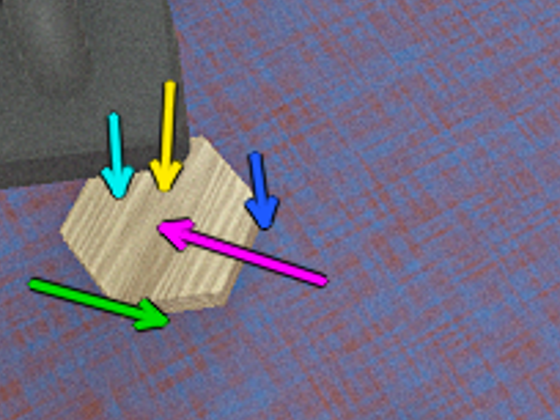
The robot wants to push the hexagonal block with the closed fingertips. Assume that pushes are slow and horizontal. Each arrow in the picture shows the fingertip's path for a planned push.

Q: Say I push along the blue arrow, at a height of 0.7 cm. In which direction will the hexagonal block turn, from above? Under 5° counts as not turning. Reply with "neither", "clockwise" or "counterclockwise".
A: clockwise
